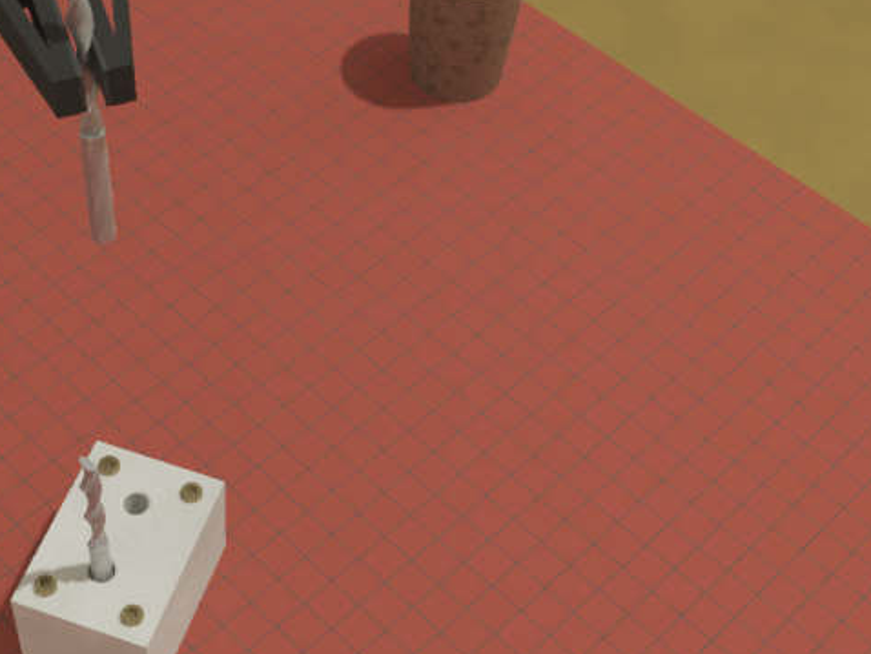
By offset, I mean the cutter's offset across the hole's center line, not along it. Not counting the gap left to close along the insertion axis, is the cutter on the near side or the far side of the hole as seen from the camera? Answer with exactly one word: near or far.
far
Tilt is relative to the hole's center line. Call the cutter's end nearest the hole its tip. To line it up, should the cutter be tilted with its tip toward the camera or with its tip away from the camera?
Tilt it 7° with its tip away from the camera.
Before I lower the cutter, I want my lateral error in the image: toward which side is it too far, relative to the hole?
The left.
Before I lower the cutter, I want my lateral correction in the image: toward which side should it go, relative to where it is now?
The right.
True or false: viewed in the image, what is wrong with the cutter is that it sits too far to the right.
False
